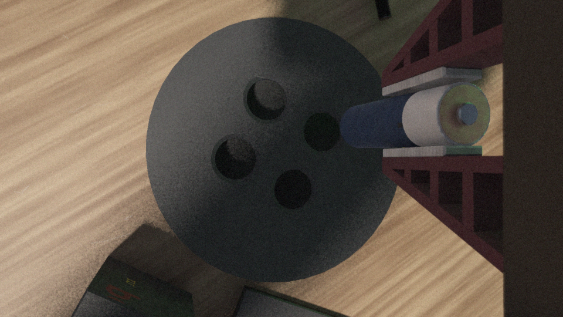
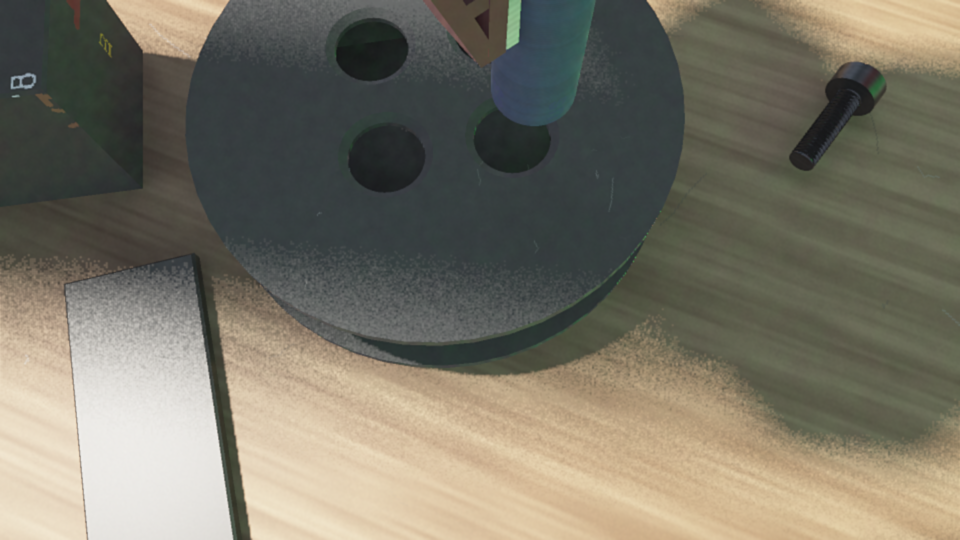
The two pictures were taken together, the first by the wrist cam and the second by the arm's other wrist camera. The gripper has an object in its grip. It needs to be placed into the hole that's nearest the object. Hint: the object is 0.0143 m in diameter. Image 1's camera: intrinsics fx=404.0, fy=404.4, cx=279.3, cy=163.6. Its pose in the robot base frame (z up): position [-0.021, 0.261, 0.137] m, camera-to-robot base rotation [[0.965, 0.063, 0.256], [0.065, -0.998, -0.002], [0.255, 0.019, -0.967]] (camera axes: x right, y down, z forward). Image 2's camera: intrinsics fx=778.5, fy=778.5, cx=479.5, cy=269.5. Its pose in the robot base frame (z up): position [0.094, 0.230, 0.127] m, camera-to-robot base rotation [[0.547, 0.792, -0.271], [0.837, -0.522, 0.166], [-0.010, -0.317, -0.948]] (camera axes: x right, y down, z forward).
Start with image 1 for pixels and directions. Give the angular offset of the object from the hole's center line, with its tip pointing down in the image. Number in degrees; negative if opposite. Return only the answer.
-1
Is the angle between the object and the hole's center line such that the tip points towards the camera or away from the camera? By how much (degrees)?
towards, 1°
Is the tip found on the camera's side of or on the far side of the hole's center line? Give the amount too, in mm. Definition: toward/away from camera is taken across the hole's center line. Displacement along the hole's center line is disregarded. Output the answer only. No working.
far side, 4.2 mm
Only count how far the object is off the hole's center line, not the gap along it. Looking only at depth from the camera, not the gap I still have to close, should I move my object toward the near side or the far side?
Toward the near side.
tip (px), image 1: (358, 126)
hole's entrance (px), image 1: (323, 131)
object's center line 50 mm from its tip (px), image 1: (465, 114)
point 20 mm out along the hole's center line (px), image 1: (345, 128)
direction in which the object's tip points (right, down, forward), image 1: [-0.28, -0.03, 0.96]
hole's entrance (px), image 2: (512, 134)
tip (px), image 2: (533, 88)
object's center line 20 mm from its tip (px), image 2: (541, 17)
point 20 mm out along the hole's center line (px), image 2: (515, 78)
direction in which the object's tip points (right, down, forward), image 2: [0.01, 0.29, 0.96]
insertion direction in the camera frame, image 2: [0.01, 0.32, 0.95]
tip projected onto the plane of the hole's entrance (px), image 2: (527, 149)
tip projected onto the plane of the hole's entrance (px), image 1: (333, 130)
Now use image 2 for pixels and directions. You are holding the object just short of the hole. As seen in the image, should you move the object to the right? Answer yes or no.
No
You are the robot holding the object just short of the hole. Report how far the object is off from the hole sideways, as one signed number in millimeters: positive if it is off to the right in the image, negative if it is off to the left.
+3.1 mm
